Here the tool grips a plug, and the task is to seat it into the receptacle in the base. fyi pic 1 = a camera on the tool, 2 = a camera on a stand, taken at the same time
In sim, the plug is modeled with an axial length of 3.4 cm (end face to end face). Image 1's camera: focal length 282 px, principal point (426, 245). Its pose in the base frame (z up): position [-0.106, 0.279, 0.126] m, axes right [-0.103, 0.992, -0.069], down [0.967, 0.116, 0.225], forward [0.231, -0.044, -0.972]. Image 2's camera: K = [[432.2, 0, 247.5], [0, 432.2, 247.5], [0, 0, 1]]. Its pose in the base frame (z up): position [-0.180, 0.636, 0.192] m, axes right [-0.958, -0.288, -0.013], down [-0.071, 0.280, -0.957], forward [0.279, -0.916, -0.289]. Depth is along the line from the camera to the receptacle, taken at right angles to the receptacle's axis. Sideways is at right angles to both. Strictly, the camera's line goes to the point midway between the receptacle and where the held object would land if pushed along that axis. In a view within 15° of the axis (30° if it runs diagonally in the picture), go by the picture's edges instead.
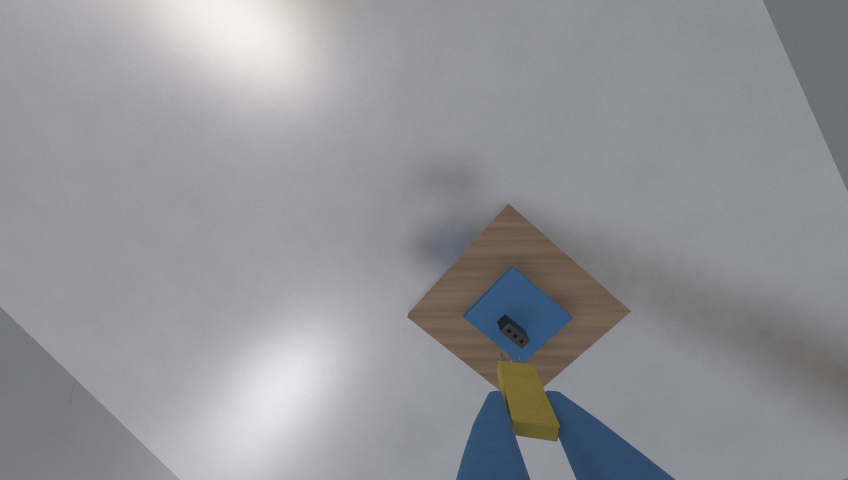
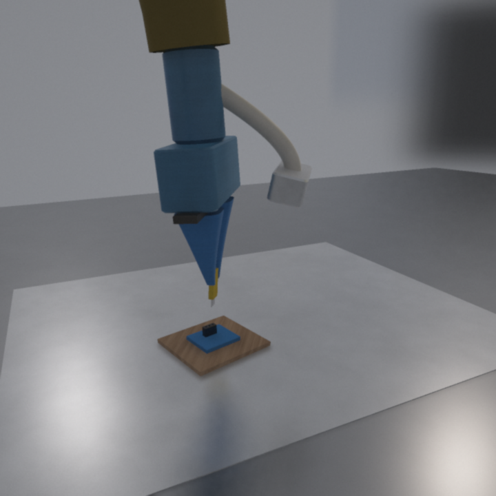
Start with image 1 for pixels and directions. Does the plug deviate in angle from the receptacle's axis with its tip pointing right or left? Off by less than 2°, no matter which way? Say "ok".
ok
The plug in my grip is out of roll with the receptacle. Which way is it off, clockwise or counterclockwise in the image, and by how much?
Counterclockwise, by 36.2°.
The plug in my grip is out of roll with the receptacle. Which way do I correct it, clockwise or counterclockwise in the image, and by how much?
Clockwise, by 36.2°.
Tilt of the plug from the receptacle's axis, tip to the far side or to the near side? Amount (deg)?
3.8° to the far side
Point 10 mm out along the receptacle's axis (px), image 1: (521, 350)
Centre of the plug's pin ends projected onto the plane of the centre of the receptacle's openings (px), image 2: (213, 322)
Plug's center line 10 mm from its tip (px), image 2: (213, 294)
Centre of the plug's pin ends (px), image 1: (510, 355)
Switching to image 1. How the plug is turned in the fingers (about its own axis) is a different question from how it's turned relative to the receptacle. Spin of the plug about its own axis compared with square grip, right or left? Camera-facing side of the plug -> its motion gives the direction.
Right
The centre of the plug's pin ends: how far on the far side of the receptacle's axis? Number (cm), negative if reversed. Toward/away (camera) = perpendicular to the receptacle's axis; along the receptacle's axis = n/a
-0.42
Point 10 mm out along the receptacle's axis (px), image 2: (208, 315)
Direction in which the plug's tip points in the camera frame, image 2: [-0.05, 0.97, 0.25]
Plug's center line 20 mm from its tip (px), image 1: (522, 393)
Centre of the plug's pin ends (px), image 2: (212, 305)
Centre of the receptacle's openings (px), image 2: (209, 325)
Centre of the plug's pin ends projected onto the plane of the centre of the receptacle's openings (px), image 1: (501, 331)
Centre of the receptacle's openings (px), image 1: (515, 336)
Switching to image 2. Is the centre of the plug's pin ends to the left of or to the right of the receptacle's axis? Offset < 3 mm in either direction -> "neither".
Right
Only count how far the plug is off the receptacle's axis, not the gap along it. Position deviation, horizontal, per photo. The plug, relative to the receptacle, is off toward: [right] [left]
Right
